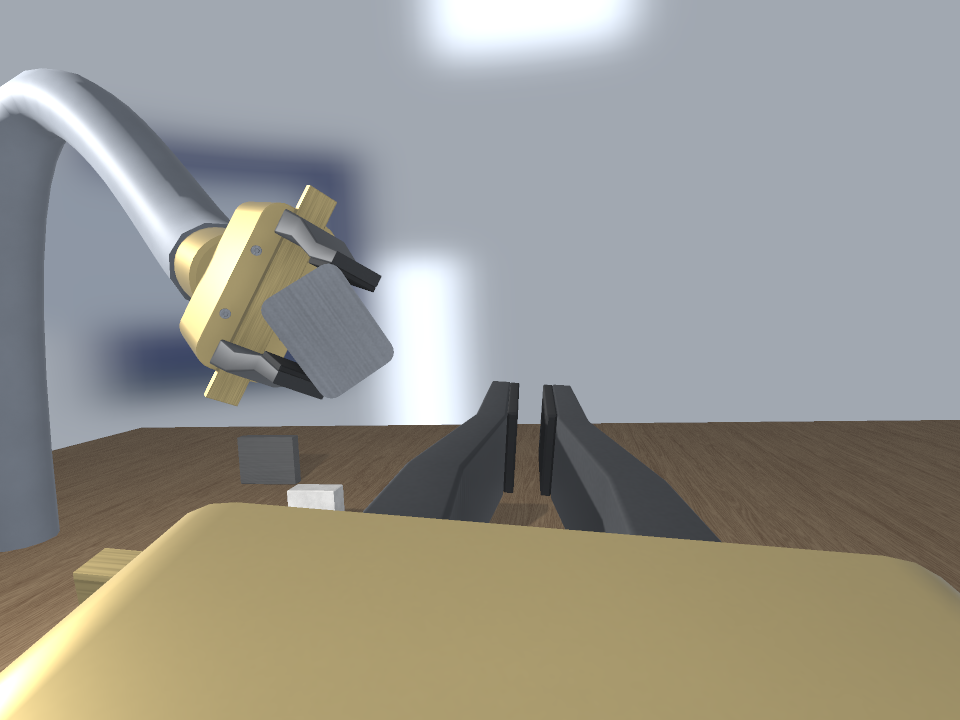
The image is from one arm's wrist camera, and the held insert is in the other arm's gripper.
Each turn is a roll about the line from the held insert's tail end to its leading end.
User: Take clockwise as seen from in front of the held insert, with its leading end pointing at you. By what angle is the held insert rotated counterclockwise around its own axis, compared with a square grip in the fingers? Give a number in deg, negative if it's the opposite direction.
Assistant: -30

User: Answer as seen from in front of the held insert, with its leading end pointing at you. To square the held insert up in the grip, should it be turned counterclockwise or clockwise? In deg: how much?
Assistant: Counterclockwise, 30 degrees

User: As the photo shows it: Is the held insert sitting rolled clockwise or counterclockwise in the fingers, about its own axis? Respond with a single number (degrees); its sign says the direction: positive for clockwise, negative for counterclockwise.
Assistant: 30
